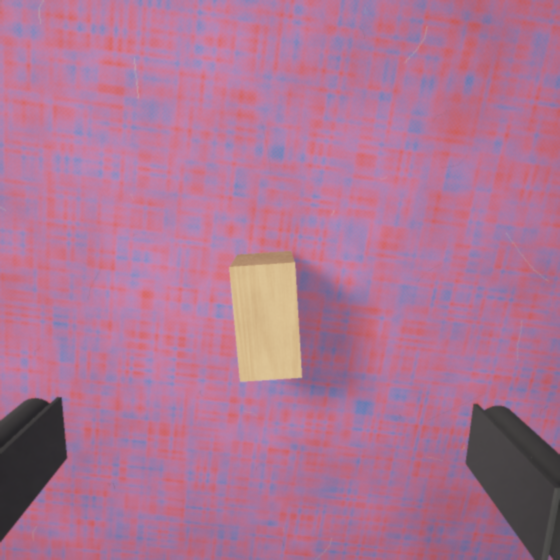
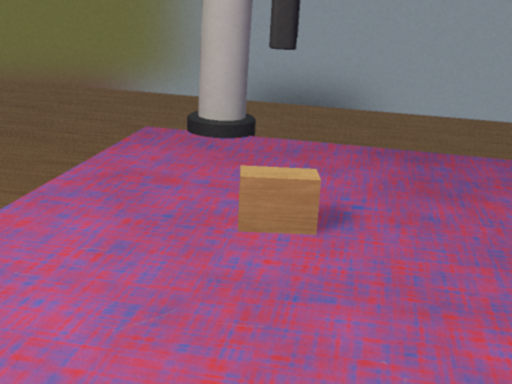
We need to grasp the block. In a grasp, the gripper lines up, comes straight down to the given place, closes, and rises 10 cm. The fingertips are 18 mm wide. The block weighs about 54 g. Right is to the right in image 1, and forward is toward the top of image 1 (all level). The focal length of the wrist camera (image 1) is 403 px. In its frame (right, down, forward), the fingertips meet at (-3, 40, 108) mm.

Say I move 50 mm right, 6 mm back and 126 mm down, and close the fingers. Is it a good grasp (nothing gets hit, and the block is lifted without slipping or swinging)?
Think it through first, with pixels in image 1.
Open fingertips: (265, 313) and (451, 317)
Their height above the table: 19 mm
Way in: a finger hits the block at (262, 343).
Answer: No

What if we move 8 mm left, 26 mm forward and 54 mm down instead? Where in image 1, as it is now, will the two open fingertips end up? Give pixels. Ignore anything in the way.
(108, 286) and (388, 292)

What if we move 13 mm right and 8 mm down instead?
(123, 411) and (498, 417)

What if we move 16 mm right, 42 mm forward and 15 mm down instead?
(134, 263) and (512, 271)
